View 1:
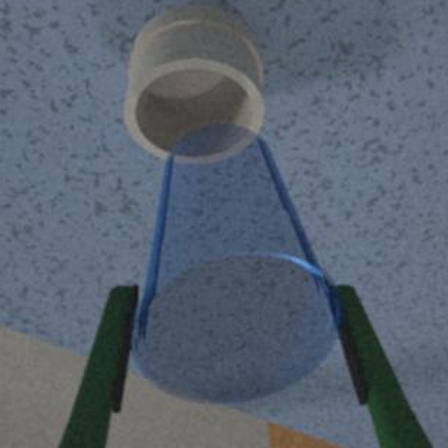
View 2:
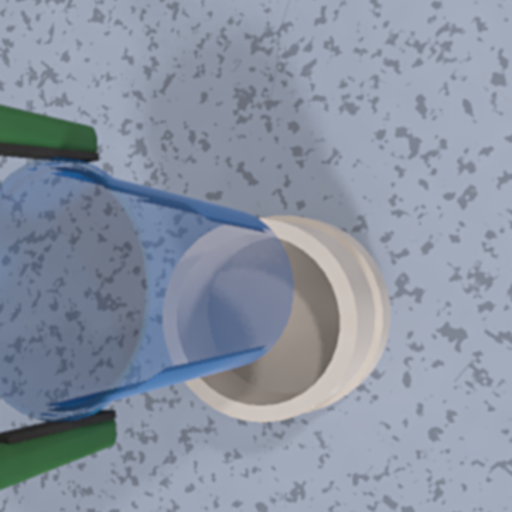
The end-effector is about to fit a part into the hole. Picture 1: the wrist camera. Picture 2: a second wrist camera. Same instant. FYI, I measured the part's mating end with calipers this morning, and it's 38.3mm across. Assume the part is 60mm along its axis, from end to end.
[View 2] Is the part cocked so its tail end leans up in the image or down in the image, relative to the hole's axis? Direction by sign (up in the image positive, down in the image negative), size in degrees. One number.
+3
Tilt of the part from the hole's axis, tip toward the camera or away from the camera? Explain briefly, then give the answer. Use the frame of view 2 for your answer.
Tip at [223, 288]
50 mm back along its center line: [82, 288]
If it were straight, that would be at [128, 296]
The difference has a component of 47.4 px away from the camera
At about 4.63 px/mm, that's 47.4 / 4.63 = 10.2 mm
Its tail end leans asin(10.2 / 50) = 12° that way, so its tip points toward the camera
=> Toward
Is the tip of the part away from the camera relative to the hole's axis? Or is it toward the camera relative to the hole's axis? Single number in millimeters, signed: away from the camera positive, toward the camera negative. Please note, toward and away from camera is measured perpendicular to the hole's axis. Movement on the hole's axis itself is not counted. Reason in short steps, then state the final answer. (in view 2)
View 2: tip at [223, 288], hole at [254, 320]
View 1: tip at [219, 171], hole at [194, 115]
Let g be the gap along the axis, d the offset away from view 2's camera, and s the offset downward in view 2
s ≈ -9.2 mm
In view 2 it looks 5.8 mm out along the axis: 0.32 g + 0.94 d + 0.06 s = 5.8
In view 1 it looks 18.9 mm out along the axis: 0.67 g - 0.74 d + 0.05 s = 18.9
Solving: g = 26.4 mm, d = -2.2 mm
=> -2.2
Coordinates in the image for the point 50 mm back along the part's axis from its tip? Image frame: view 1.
[235, 297]
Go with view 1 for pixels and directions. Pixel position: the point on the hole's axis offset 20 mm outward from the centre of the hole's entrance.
[193, 154]
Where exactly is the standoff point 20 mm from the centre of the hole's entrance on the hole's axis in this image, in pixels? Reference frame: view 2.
[229, 325]
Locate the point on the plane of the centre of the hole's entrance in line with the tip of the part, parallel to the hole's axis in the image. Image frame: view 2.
[257, 285]
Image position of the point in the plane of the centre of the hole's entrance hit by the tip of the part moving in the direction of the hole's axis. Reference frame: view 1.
[218, 119]
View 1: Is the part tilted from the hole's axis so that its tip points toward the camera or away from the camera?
Away
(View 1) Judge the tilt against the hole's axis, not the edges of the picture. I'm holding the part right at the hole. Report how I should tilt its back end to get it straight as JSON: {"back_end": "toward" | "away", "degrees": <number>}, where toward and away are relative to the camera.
{"back_end": "away", "degrees": 12}
